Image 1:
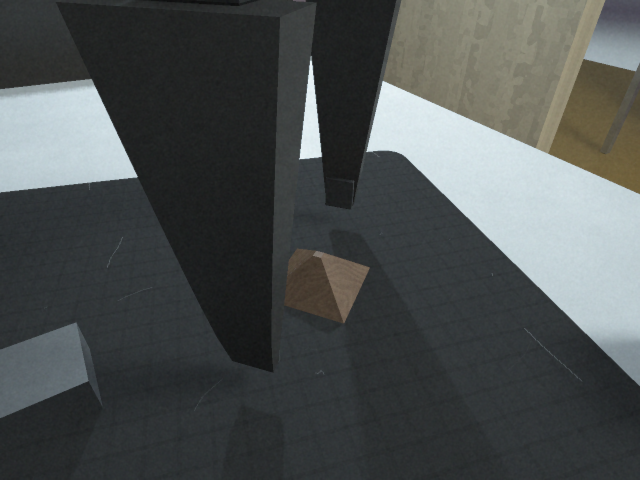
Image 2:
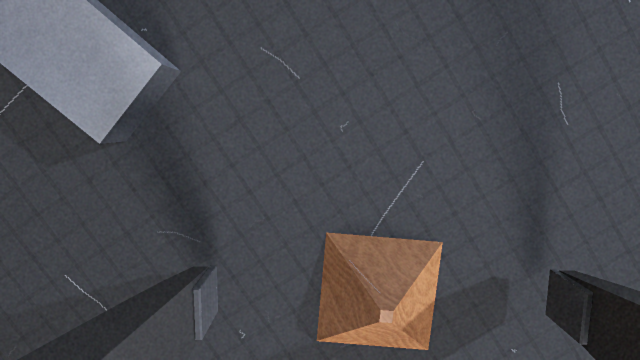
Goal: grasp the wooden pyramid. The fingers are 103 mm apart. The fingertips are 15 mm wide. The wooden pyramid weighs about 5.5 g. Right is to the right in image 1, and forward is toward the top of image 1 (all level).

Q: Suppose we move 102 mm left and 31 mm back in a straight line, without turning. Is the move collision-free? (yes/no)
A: no
